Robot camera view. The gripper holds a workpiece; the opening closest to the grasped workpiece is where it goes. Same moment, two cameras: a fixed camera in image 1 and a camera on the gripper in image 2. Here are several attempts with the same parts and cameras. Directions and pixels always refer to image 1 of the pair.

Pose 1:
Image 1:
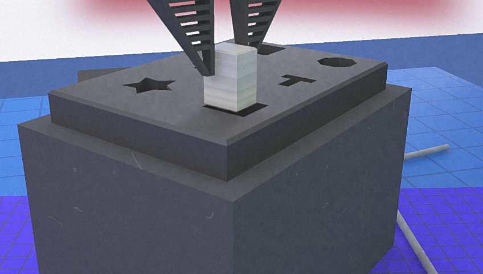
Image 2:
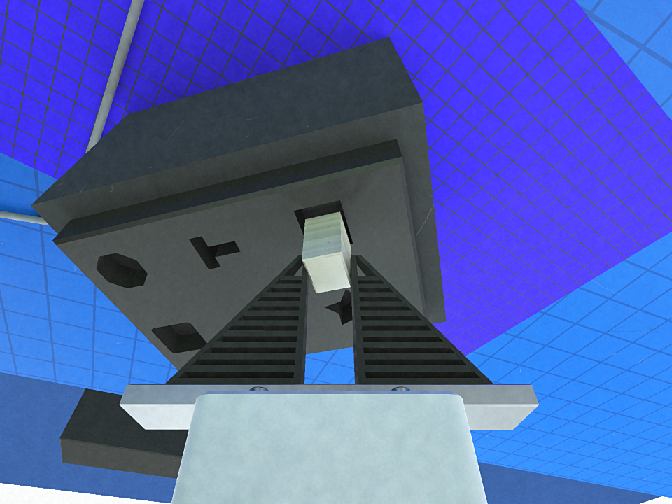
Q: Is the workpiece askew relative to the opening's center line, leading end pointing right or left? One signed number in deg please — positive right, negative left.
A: 0
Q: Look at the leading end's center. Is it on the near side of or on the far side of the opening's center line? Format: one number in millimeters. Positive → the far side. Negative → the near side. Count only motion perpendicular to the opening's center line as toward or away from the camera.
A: 0.3
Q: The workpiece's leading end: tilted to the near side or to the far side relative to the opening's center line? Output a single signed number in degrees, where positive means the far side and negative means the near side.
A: 0
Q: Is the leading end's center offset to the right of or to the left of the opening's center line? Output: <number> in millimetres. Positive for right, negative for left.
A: -2.2
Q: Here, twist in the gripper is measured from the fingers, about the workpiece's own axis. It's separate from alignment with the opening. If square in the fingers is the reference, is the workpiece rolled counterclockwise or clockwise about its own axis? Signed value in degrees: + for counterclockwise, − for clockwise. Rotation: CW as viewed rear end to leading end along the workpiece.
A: 15

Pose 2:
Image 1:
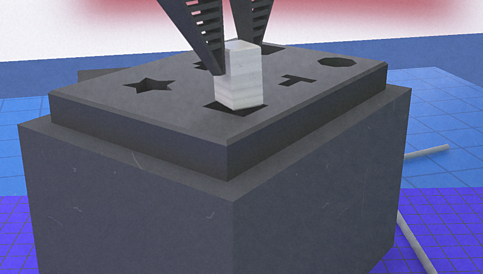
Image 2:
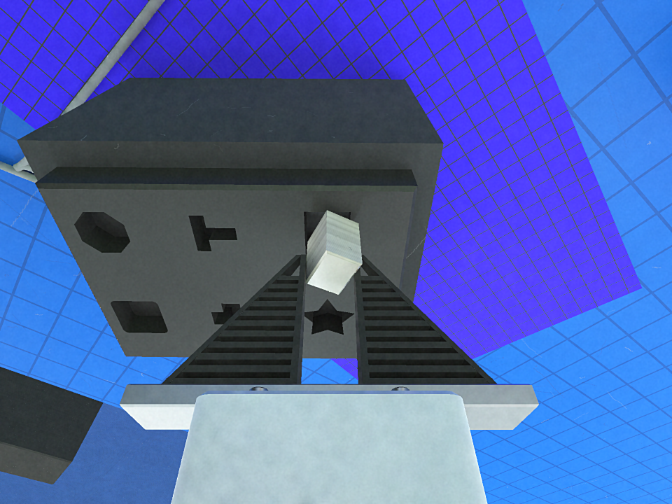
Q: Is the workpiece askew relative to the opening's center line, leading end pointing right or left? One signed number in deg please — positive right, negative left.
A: 3
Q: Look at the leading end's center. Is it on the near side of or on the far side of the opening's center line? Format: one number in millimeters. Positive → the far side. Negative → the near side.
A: -3.8
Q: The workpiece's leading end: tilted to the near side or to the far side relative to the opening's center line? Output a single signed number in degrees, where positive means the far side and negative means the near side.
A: -2
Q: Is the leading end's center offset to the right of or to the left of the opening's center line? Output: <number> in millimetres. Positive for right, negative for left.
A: 1.4
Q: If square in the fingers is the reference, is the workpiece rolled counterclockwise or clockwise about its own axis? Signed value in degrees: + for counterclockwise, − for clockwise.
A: -27

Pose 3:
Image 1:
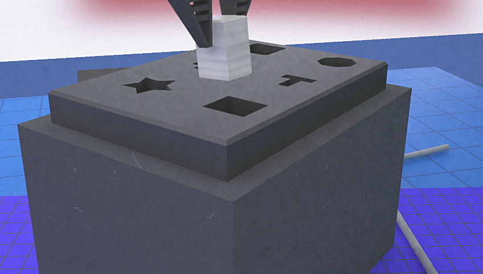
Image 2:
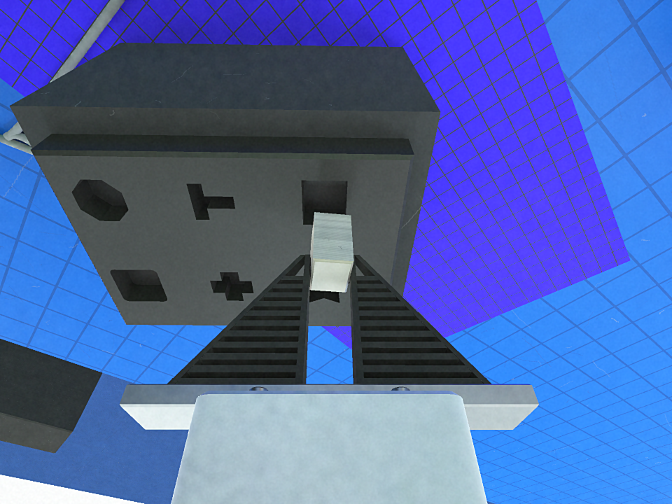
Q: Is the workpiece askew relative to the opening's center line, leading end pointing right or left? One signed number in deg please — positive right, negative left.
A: 5
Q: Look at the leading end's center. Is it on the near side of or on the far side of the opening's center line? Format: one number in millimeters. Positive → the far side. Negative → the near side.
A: 0.1
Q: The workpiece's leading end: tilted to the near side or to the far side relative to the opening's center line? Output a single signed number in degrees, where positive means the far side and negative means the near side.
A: -3
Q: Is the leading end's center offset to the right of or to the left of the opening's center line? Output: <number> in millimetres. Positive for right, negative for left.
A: -4.1
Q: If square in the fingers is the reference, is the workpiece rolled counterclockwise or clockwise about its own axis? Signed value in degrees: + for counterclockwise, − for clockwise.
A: -7

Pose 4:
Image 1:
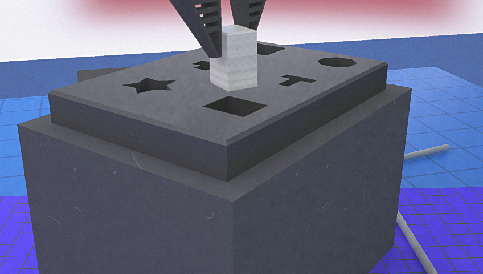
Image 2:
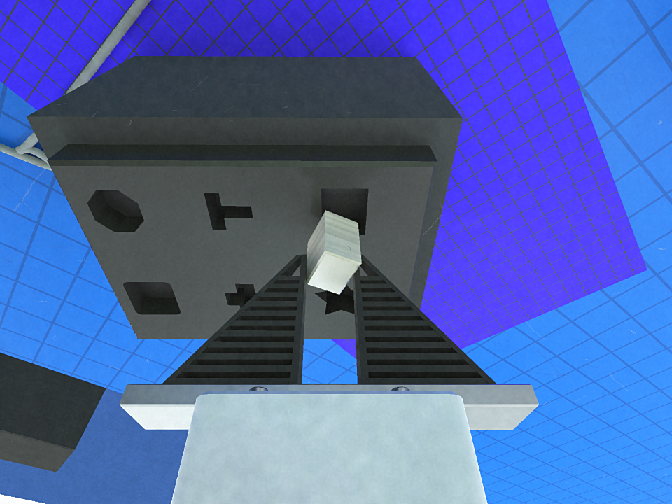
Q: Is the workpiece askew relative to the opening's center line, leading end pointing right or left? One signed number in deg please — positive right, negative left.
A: 2
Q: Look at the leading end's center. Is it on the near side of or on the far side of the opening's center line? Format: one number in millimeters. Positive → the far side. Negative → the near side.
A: 6.6
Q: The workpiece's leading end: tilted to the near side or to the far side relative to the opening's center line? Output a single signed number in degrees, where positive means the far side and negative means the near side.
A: -1
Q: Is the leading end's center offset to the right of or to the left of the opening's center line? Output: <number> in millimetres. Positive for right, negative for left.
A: -0.8
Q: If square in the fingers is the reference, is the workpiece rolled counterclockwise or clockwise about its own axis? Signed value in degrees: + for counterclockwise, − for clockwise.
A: -25

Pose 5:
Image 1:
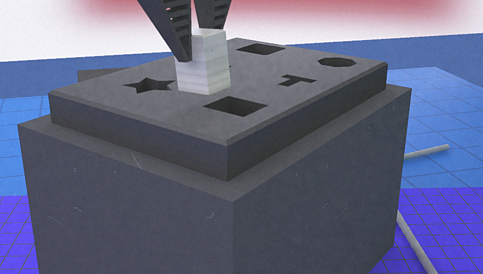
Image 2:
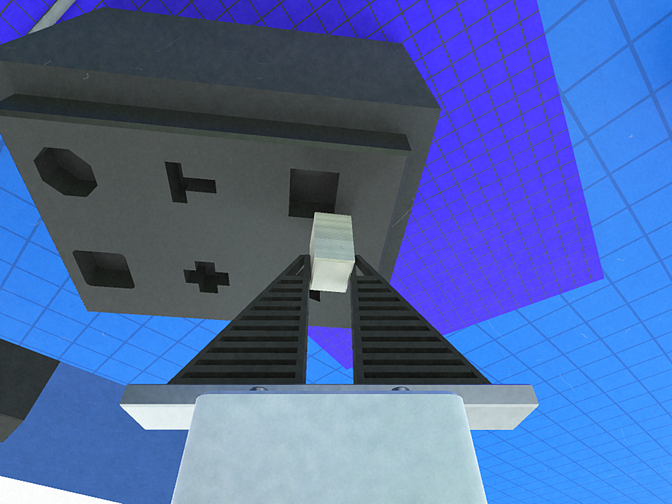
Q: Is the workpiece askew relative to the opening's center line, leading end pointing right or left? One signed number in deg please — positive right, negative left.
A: 5
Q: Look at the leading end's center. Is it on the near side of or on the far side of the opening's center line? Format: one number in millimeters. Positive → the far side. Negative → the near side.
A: 0.4
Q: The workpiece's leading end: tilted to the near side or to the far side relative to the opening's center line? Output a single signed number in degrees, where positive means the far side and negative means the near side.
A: -2
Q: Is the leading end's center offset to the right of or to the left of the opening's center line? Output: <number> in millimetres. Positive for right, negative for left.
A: -12.9
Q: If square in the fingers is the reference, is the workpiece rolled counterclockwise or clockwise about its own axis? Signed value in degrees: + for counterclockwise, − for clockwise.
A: -9
